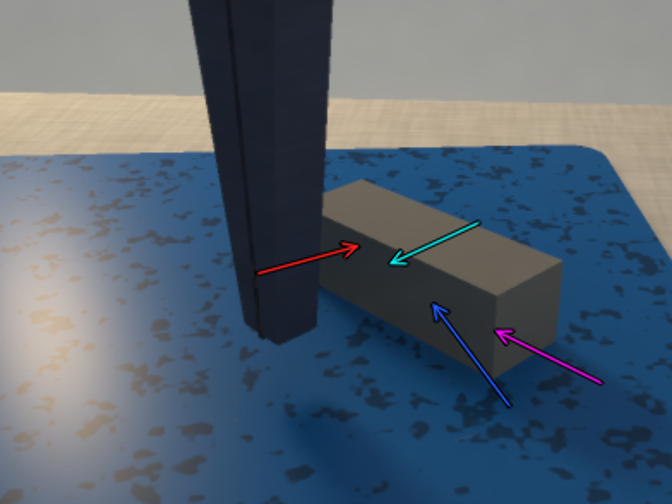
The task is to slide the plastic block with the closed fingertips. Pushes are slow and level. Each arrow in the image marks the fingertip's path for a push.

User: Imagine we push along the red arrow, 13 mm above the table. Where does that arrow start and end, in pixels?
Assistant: From [257, 273] to [357, 246]

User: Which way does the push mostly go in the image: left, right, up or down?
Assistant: right

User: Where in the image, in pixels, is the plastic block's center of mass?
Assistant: [419, 268]

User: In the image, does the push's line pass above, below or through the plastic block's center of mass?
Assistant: Above it

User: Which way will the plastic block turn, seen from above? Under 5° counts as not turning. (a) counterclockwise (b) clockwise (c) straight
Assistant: b
